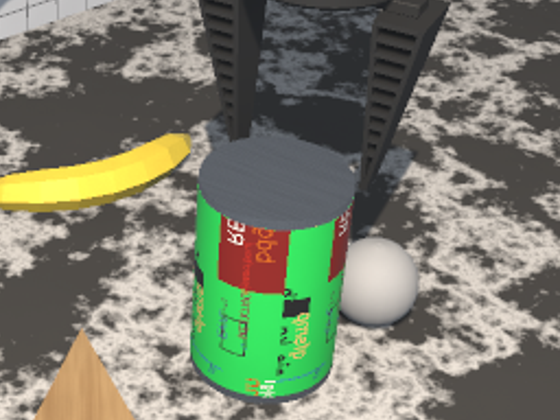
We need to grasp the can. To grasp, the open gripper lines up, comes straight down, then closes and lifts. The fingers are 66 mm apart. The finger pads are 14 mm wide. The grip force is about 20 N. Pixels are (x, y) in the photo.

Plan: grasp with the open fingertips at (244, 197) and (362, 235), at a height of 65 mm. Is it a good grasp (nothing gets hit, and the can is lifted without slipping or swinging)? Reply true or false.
false
